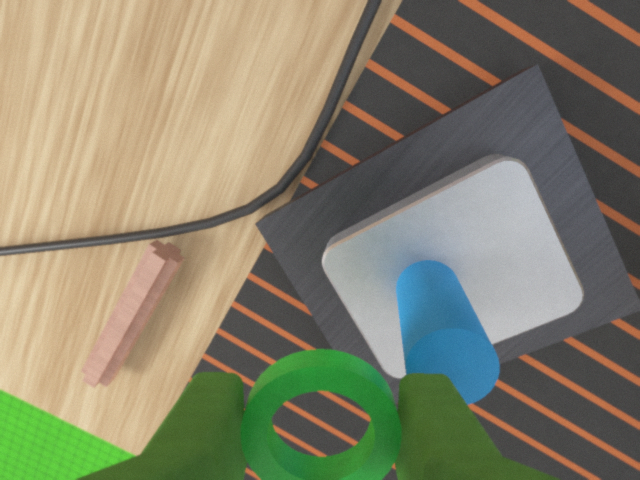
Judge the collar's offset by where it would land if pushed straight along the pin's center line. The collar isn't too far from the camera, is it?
Yes, it is.
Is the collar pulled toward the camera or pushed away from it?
pushed
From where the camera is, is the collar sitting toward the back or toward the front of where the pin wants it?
back
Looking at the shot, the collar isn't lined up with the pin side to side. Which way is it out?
Left
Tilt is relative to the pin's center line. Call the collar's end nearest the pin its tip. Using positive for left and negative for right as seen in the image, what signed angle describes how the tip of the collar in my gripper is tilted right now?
7°
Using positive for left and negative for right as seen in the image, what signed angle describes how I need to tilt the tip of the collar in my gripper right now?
-7°
